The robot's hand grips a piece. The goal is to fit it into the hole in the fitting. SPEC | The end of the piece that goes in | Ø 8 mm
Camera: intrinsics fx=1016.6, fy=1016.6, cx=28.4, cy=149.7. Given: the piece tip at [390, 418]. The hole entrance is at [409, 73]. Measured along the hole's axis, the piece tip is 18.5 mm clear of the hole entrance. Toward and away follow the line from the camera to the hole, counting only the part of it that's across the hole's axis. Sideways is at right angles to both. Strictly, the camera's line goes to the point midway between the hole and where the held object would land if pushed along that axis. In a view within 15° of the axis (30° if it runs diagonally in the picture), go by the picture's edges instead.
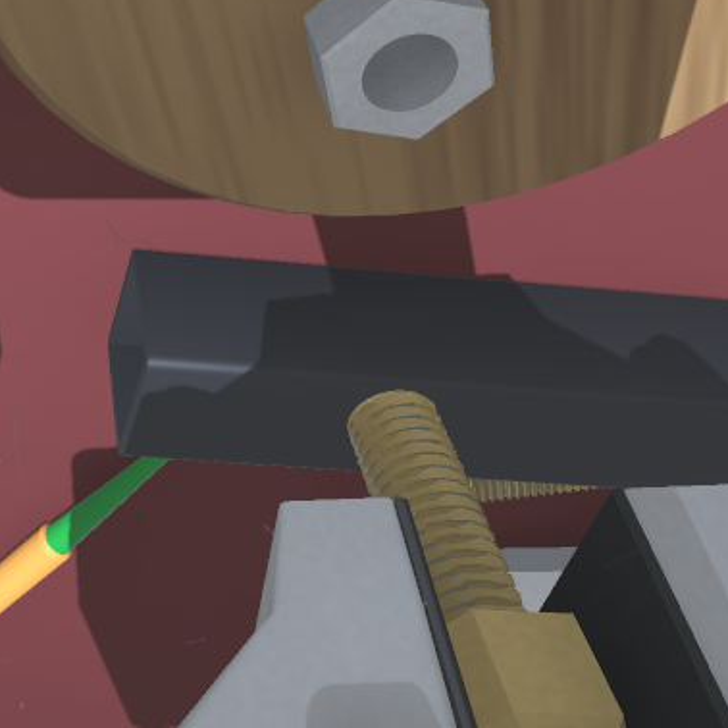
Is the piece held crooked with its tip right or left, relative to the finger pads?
Left
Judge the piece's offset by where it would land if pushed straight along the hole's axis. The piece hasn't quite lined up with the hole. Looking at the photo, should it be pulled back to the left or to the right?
It should be pulled back to the right.
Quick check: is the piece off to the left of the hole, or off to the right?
It's off to the left.
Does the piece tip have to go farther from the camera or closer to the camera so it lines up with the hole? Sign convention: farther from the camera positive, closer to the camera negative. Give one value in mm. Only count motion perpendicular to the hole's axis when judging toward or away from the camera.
-21
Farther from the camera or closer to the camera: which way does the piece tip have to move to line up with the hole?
Closer
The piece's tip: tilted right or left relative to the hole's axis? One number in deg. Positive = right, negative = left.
-3
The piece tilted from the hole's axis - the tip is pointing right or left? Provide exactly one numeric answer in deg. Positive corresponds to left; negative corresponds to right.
3
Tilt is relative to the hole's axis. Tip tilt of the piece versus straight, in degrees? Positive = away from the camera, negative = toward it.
+4°
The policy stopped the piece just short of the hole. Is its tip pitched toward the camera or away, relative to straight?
Its tip is pitched away from the camera.
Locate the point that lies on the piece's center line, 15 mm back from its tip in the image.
[452, 571]
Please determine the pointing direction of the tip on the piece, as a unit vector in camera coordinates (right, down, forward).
[-0.02, -0.57, 0.82]
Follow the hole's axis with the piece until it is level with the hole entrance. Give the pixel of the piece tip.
[338, 268]
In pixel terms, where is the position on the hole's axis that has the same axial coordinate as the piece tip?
[485, 217]
